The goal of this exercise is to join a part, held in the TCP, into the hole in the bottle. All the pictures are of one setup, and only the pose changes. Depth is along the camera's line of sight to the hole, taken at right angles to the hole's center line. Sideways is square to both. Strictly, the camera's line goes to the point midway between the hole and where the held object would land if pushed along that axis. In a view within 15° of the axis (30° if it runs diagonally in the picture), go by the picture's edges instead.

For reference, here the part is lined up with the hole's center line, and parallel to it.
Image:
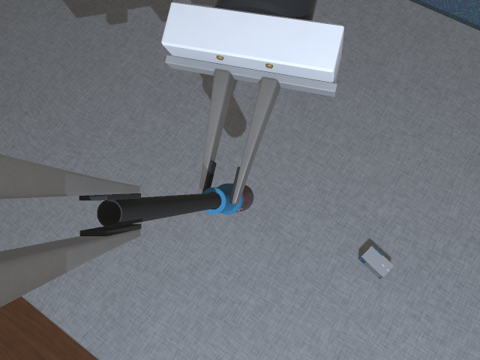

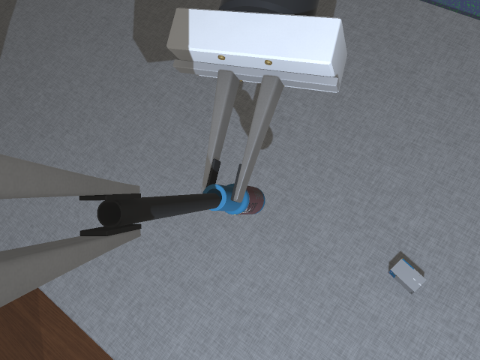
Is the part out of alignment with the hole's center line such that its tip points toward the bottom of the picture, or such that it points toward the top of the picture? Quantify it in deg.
Up, 3°
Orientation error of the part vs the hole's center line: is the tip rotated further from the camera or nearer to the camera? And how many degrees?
Further, 7°
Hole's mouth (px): x=213, y=197
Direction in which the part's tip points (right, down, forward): [0.23, 0.01, 0.97]

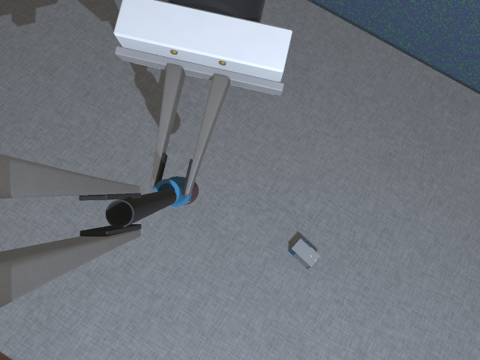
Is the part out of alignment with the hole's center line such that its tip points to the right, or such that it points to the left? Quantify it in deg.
Left, 4°
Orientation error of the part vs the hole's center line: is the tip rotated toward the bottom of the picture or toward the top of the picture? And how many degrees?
Up, 1°
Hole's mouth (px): x=166, y=192
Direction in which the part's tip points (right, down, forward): [-0.03, -0.01, 1.00]

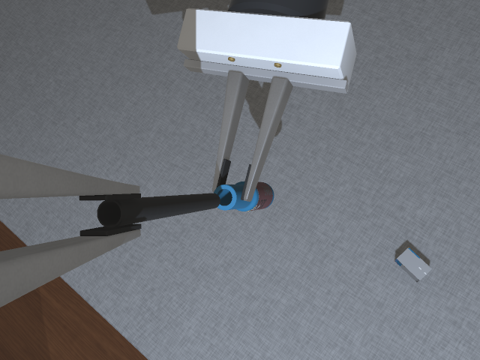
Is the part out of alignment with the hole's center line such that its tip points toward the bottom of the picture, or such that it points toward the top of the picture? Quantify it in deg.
Up, 1°
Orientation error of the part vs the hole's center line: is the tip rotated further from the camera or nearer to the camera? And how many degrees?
Further, 8°
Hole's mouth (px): x=224, y=197
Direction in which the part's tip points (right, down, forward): [0.23, 0.01, 0.97]

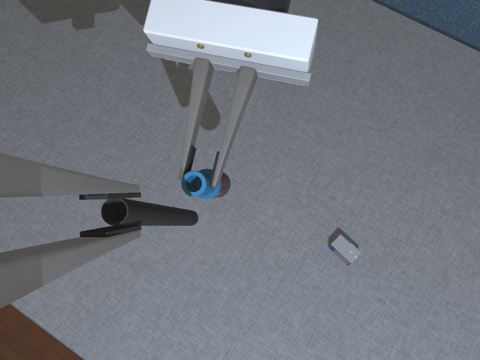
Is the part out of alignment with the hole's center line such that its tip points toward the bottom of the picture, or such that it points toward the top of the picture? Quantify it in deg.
Down, 5°
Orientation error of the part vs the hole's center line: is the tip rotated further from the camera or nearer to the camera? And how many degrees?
Further, 4°
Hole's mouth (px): x=193, y=183
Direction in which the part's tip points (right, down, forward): [0.10, 0.11, 0.99]

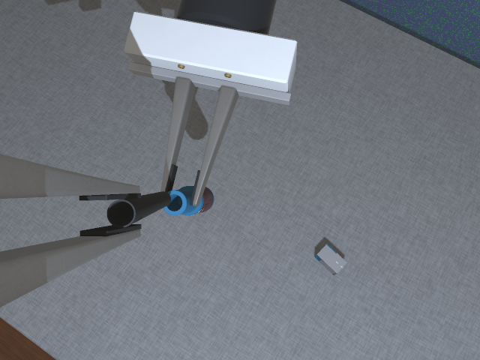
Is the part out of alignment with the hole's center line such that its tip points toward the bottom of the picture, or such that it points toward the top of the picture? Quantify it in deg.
Up, 2°
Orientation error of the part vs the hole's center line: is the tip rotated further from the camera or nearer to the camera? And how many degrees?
Further, 12°
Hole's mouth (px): x=174, y=202
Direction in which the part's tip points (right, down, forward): [-0.06, 0.00, 1.00]

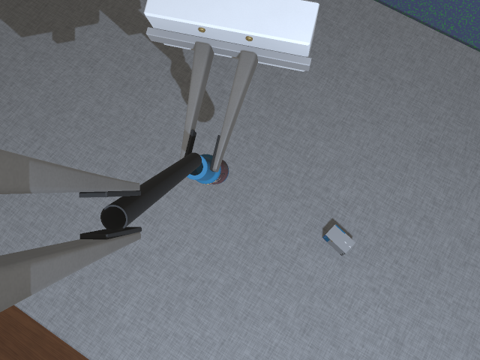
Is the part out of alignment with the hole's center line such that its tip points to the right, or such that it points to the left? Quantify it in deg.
0°
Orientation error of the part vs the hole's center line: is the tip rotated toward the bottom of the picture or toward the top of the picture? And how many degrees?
Up, 13°
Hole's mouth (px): x=194, y=166
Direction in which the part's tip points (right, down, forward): [0.12, -0.21, 0.97]

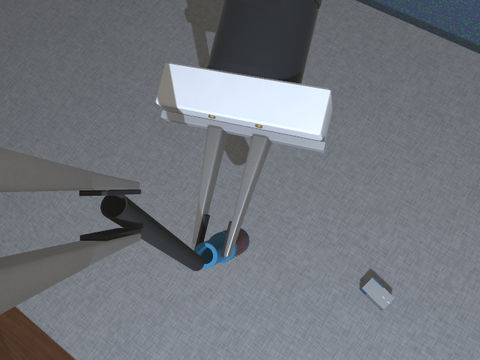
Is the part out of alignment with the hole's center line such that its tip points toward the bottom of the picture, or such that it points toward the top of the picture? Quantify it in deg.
Down, 15°
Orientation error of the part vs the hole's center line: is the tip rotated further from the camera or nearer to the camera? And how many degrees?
Further, 15°
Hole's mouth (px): x=204, y=255
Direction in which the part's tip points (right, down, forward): [0.14, 0.35, 0.93]
